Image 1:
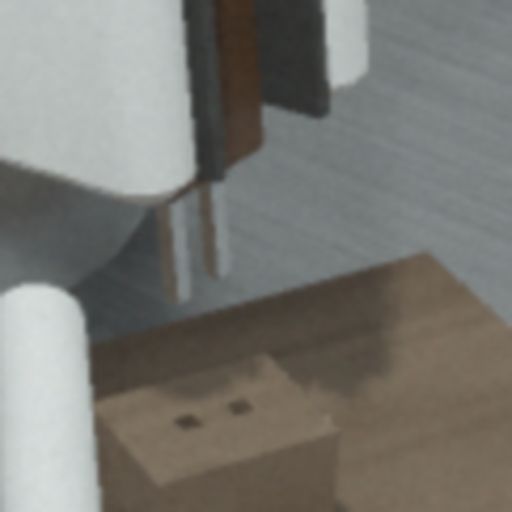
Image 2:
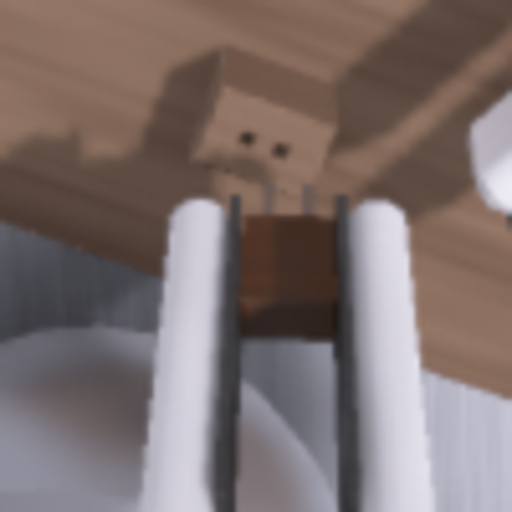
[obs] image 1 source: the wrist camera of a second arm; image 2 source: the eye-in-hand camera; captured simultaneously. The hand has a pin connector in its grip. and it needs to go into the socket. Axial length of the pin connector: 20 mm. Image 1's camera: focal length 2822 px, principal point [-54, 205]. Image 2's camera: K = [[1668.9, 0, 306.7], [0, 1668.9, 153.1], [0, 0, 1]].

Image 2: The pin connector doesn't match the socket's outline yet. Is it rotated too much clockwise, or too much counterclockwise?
It's rotated too much counterclockwise.
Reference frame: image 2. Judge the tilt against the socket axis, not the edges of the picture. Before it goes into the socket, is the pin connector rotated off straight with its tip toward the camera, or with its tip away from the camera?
It's rotated with its tip toward the camera.
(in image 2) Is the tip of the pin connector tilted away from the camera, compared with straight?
No
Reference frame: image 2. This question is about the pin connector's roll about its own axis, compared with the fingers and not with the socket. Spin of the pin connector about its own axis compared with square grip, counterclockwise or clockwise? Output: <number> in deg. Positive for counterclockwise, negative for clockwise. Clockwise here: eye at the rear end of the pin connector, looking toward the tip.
0
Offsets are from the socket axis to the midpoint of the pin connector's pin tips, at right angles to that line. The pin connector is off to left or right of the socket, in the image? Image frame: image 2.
Right
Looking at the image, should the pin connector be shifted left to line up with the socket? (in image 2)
Yes
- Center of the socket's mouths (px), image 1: [214, 411]
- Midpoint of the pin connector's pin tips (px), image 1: [198, 285]
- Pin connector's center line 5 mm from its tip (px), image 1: [191, 206]
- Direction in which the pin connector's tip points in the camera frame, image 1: [0.12, 0.89, 0.45]
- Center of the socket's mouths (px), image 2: [263, 145]
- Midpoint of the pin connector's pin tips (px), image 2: [288, 188]
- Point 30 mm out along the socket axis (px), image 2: [256, 295]
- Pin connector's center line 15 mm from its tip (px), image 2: [288, 287]
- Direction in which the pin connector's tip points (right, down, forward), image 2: [-0.01, -0.54, 0.84]
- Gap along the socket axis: 10.4 mm
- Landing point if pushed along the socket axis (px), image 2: [289, 143]
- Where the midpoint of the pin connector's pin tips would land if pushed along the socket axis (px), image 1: [191, 432]
